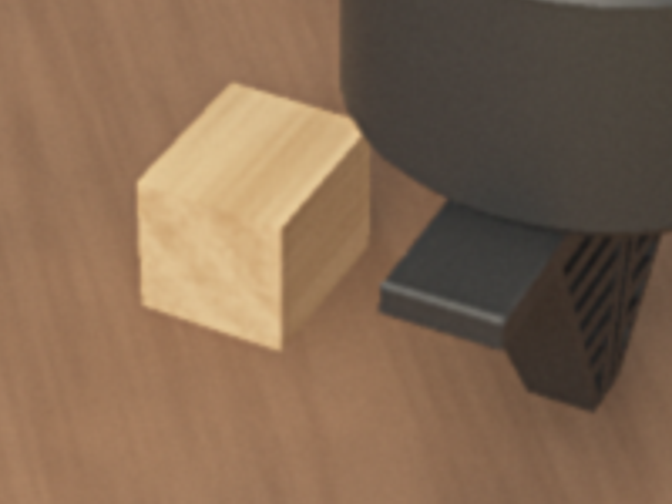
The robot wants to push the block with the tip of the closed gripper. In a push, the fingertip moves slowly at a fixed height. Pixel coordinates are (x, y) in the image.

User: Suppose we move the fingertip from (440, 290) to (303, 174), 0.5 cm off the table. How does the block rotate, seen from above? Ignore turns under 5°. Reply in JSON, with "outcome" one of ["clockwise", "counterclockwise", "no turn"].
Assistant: {"outcome": "counterclockwise"}
